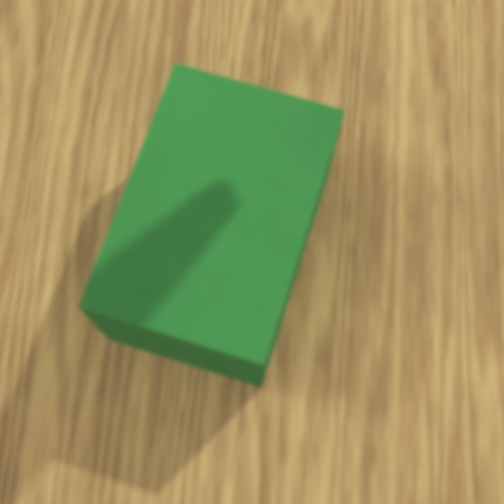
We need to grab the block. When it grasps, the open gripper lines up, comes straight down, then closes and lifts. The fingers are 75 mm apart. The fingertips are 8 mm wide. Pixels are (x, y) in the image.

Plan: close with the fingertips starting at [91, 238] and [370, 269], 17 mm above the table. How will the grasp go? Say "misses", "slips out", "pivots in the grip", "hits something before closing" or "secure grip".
secure grip
